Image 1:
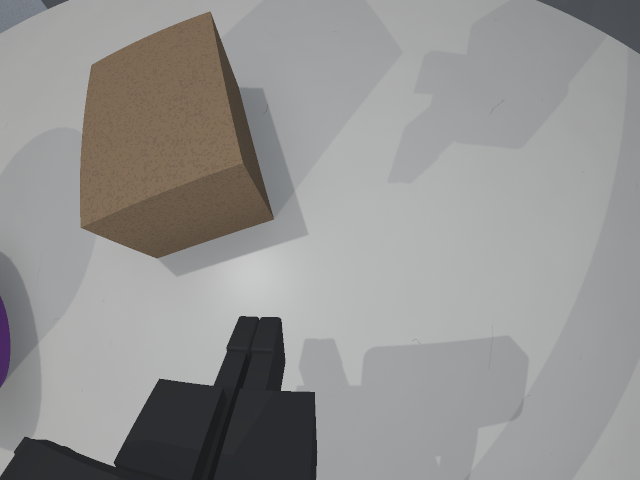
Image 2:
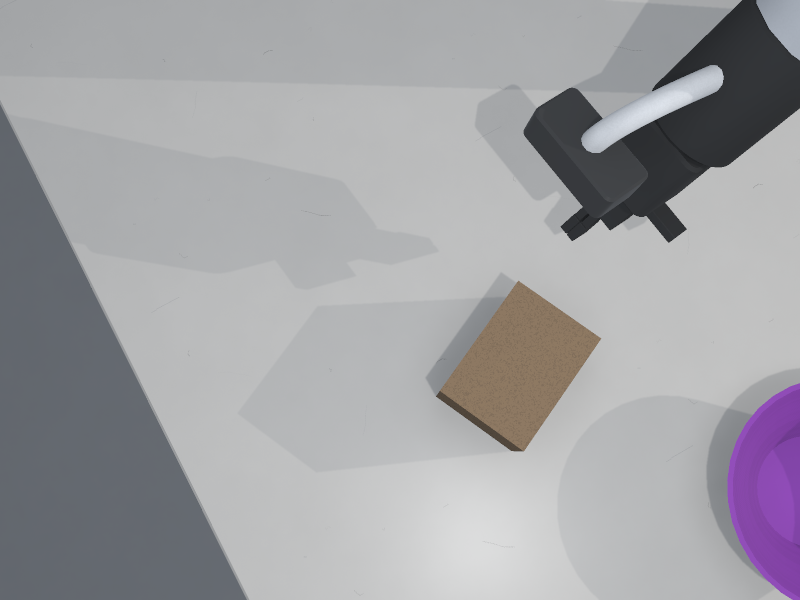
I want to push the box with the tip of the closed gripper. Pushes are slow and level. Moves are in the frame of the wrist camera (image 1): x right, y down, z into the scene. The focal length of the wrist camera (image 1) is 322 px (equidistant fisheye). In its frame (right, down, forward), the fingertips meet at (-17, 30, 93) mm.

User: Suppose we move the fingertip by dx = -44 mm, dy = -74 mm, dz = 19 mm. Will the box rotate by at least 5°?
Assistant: No.

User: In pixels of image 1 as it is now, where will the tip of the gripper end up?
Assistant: (164, 130)

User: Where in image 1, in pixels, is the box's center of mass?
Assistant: (175, 136)

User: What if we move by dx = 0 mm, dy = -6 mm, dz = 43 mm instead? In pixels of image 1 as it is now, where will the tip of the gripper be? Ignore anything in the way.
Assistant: (280, 295)

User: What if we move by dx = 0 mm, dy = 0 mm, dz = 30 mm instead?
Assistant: (276, 317)

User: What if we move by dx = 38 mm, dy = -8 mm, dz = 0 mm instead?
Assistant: (388, 313)

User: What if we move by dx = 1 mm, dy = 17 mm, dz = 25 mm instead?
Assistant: (278, 363)
